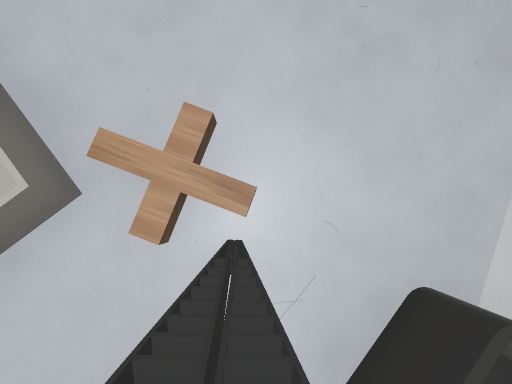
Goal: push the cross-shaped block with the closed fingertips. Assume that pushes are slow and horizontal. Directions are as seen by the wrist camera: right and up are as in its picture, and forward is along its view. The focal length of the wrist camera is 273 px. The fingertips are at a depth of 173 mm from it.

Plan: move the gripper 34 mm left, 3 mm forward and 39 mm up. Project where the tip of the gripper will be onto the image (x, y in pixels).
(181, 187)

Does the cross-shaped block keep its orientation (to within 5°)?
Yes

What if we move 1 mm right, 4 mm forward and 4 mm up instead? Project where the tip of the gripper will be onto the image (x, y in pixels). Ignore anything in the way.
(236, 240)

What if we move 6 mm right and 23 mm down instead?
(244, 284)

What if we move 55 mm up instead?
(234, 162)

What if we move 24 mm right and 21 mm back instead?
(274, 256)

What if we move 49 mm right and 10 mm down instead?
(311, 264)

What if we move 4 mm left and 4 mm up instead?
(227, 242)
